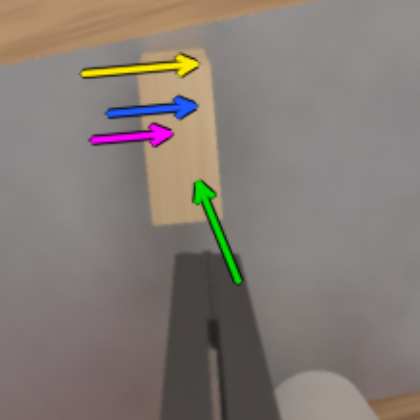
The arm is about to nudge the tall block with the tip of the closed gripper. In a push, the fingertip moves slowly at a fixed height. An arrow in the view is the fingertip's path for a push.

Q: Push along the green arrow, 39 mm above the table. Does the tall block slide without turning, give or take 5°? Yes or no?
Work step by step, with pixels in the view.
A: The push goes from (238, 280) to (199, 184).
In the view, it goes mostly up.
The center of mass is at (179, 129).
The push's line passes through the center of mass.
Pushing up, through the center of mass, slides it with almost no turn.
Answer: Yes
